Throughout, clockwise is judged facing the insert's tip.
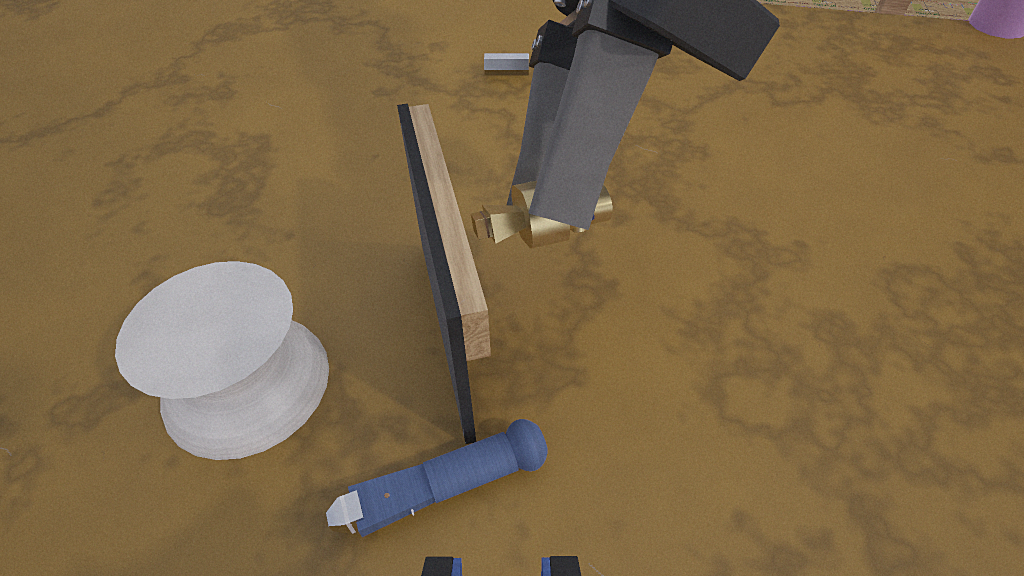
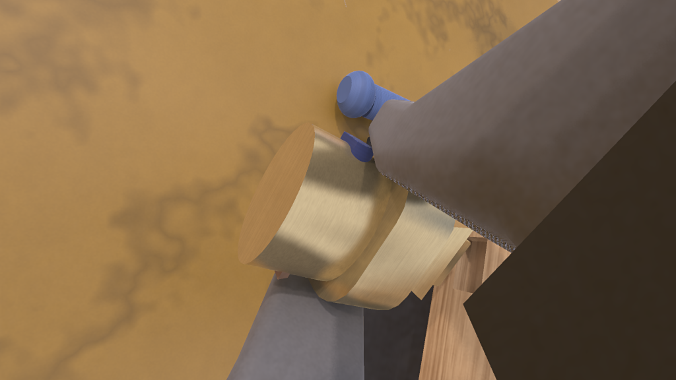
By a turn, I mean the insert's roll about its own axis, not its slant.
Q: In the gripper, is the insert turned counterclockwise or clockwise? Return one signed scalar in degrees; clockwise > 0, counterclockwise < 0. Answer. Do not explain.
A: 6
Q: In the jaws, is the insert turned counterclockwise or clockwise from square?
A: clockwise
